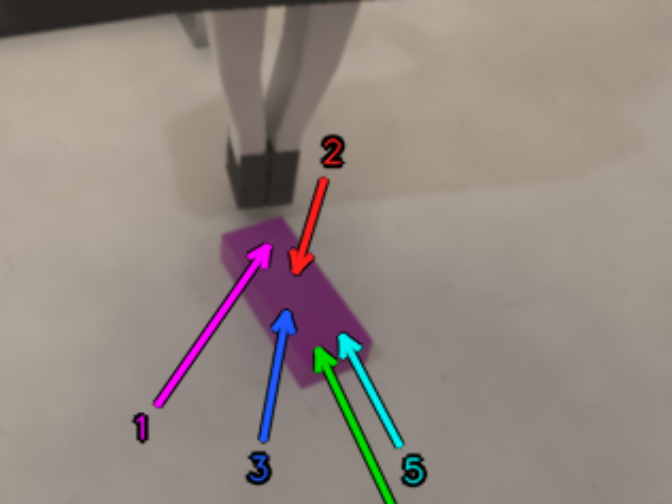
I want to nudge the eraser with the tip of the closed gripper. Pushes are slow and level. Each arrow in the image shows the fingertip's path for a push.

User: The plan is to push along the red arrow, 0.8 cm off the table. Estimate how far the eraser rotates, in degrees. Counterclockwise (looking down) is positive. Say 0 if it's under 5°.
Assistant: 23
